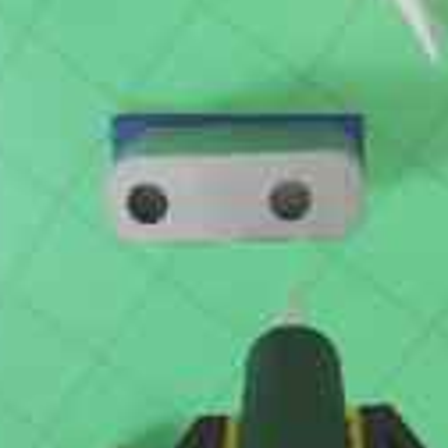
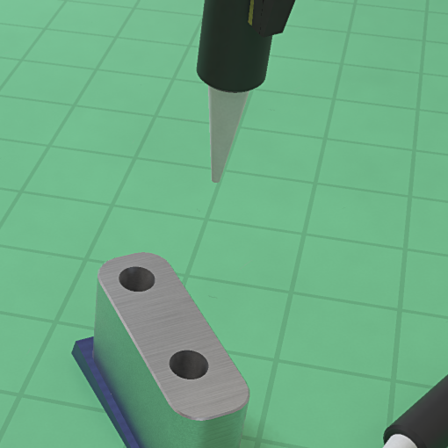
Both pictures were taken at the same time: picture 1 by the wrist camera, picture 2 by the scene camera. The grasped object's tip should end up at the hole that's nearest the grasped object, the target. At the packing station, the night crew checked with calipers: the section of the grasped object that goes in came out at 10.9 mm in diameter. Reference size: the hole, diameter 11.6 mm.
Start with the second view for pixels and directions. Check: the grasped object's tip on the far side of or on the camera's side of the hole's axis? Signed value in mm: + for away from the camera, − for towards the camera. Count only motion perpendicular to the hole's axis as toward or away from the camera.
0
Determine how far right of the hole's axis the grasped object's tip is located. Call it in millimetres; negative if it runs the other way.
0
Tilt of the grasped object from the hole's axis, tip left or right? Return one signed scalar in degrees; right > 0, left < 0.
0
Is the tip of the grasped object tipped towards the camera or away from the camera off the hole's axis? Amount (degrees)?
0 degrees
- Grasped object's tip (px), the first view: (292, 297)
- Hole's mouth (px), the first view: (290, 200)
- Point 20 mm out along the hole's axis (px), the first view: (290, 223)
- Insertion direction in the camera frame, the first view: [-0.01, -0.24, 0.97]
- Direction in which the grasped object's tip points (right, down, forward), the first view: [-0.01, -0.24, 0.97]
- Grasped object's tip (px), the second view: (215, 180)
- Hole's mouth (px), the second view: (188, 364)
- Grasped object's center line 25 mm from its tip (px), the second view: (227, 97)
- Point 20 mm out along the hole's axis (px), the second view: (195, 316)
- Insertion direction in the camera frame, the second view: [-0.05, 0.75, 0.66]
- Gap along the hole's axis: 69 mm
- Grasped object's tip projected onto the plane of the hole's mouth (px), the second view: (189, 364)
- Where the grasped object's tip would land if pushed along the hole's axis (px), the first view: (290, 200)
